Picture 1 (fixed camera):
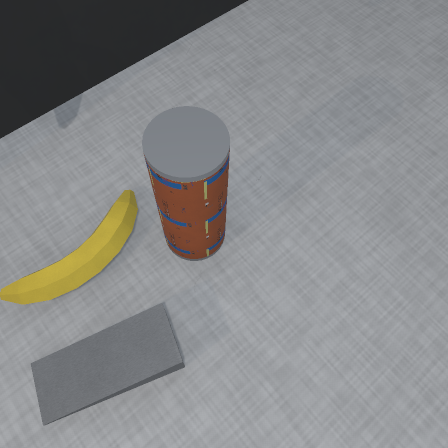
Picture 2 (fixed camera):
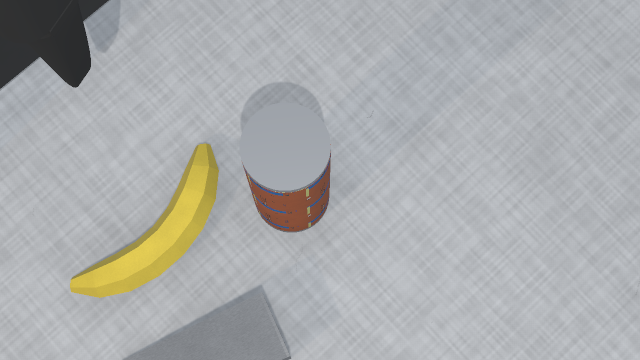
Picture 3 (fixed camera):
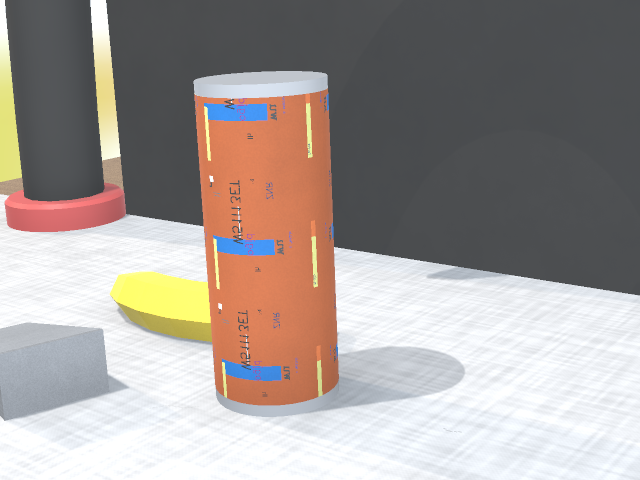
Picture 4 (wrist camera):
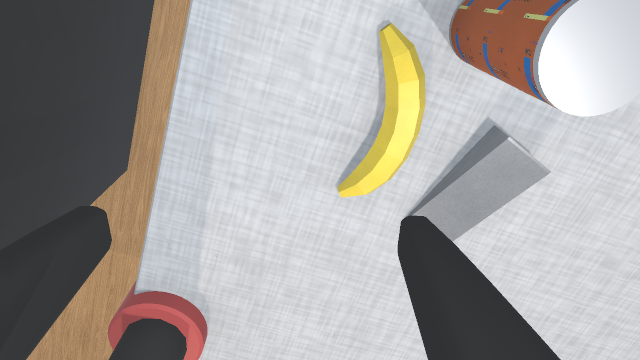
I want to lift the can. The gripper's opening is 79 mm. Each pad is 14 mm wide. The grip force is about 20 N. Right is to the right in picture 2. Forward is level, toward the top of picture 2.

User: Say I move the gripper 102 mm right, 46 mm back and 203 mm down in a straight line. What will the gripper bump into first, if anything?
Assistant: The can
